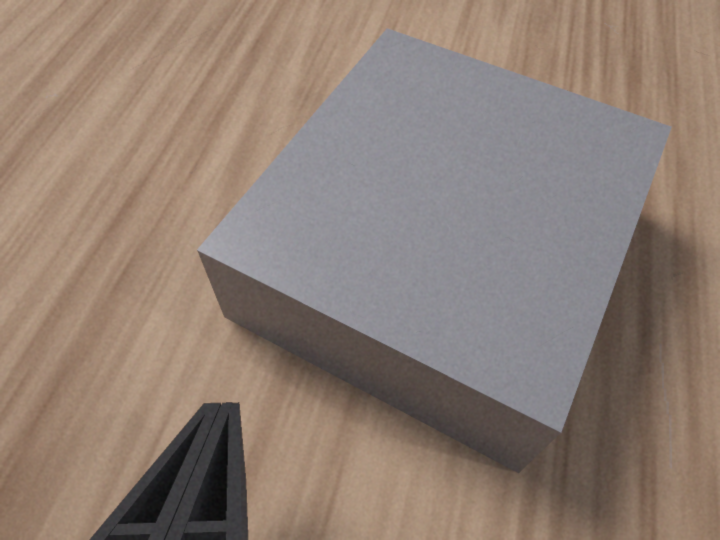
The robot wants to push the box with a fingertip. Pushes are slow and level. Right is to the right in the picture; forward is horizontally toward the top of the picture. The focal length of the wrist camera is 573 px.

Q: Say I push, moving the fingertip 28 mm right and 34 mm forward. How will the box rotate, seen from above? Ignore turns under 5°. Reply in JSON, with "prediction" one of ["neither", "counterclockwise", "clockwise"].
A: {"prediction": "neither"}

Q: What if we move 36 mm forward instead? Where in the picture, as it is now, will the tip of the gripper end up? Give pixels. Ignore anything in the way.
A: [247, 265]

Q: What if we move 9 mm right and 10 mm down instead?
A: [285, 458]

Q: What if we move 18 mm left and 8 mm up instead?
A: [99, 427]

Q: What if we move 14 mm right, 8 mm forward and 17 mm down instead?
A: [312, 428]
